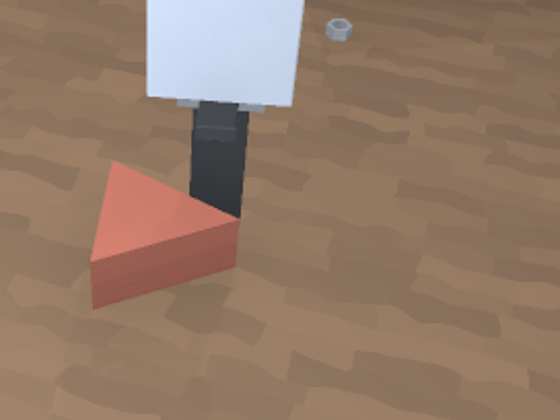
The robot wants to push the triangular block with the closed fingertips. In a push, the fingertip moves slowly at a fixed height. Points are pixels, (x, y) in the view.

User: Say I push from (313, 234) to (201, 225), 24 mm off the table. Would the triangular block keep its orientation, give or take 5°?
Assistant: Yes
